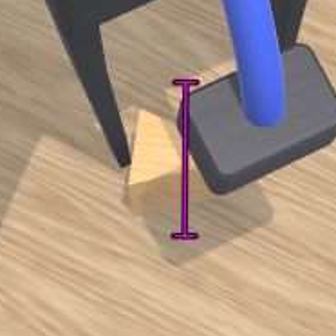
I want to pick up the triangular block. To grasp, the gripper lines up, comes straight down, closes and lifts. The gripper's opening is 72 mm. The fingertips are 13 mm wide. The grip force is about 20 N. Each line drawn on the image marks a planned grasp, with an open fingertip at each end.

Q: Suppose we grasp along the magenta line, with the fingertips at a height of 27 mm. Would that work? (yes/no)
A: yes
